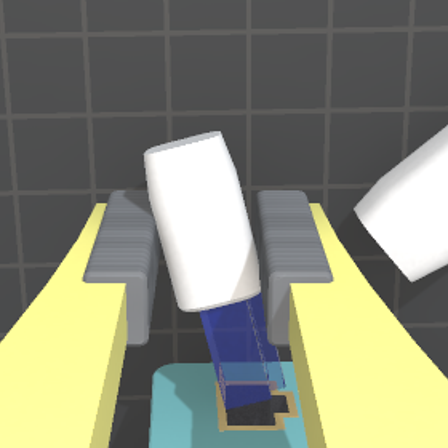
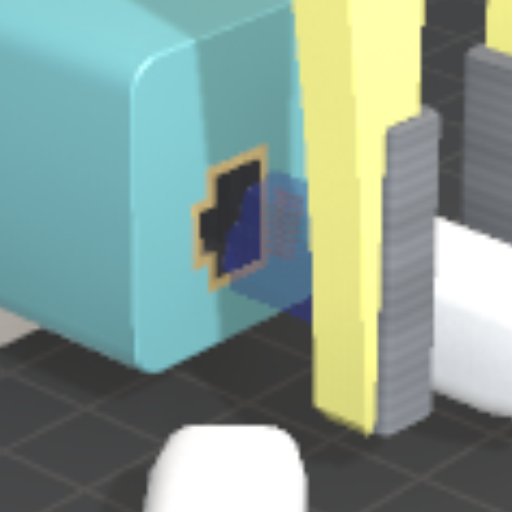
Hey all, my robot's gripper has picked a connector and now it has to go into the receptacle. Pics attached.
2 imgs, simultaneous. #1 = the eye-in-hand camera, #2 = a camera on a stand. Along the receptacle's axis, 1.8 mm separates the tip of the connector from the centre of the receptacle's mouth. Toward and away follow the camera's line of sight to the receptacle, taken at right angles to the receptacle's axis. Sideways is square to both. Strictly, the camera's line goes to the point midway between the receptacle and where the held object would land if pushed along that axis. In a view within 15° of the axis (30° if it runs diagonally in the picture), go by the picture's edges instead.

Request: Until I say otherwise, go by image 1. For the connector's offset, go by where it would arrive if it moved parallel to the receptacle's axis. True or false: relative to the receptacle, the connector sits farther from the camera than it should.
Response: True
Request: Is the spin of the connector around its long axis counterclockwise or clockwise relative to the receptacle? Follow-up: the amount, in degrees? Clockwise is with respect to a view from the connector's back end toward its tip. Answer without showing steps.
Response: Clockwise, 2 degrees
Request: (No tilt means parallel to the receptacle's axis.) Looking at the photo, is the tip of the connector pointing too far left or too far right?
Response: It's pointing too far right.
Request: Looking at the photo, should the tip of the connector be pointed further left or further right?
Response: It should be pointed further left.
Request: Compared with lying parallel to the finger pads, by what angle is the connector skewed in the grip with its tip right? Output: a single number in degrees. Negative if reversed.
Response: +14
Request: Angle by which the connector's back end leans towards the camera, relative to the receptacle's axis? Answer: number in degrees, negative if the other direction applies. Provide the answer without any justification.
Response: -9
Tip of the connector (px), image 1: x=248, y=391
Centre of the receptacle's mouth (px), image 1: x=248, y=404
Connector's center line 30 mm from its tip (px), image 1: x=195, y=192
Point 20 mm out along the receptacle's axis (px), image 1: x=250, y=276
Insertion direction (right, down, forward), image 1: [0.00, 0.95, 0.32]
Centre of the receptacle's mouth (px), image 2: x=237, y=217
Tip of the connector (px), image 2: x=250, y=228
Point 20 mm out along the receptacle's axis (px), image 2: x=380, y=274
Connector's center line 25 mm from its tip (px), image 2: x=461, y=313
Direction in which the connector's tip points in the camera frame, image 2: [-0.88, -0.29, 0.38]
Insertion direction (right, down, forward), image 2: [-0.75, -0.19, 0.63]
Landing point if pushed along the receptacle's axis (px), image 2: x=238, y=223
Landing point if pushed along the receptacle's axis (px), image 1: x=247, y=402
